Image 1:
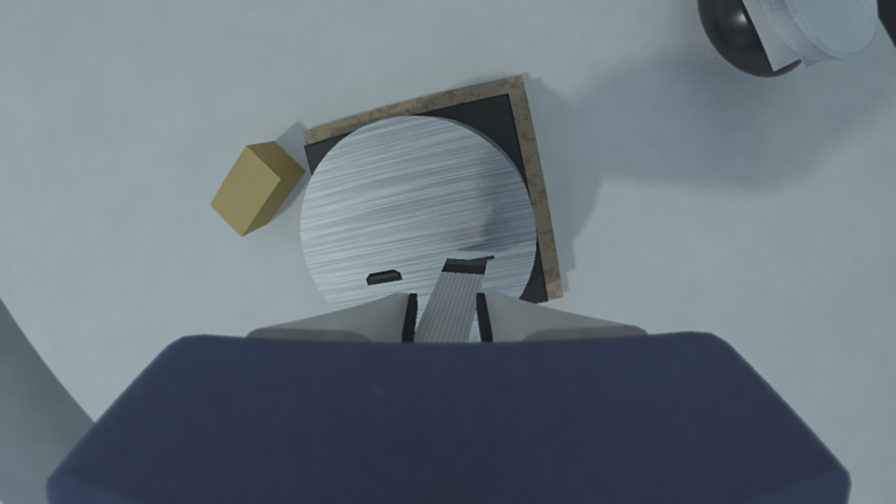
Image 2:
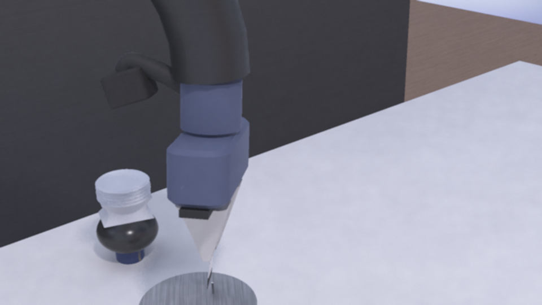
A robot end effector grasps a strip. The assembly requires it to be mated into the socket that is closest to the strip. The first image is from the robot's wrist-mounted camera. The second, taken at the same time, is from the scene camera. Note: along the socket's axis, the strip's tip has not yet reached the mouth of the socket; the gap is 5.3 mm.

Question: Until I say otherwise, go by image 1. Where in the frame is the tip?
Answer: [467, 260]

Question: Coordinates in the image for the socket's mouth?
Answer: [473, 261]

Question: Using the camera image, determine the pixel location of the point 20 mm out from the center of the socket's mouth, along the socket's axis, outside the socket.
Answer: [469, 281]

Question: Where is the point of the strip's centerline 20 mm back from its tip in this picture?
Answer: [457, 289]

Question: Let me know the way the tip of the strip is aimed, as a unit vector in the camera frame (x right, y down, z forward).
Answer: [0.18, -0.42, 0.89]

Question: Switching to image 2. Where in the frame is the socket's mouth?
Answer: [212, 287]

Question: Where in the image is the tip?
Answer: [209, 283]

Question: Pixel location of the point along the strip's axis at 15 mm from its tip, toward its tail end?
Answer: [210, 267]

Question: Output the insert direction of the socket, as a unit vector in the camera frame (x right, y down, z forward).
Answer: [0.02, 0.91, 0.40]

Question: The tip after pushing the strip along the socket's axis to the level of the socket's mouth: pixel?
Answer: [209, 289]

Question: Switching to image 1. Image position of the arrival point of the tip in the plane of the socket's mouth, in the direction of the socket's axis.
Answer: [468, 255]

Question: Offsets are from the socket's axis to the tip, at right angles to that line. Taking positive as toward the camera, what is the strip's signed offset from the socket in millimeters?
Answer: +2 mm

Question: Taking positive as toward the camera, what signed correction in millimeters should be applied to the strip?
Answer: -2 mm

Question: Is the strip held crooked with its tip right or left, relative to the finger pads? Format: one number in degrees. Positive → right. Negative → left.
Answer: 11

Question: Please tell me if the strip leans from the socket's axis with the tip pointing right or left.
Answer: right

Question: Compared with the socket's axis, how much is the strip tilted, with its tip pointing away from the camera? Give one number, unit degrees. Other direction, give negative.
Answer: -8

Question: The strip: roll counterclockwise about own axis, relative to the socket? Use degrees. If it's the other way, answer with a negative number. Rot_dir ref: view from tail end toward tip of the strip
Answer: -13

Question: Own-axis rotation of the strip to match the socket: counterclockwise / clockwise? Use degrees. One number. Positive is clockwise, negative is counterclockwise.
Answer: -13
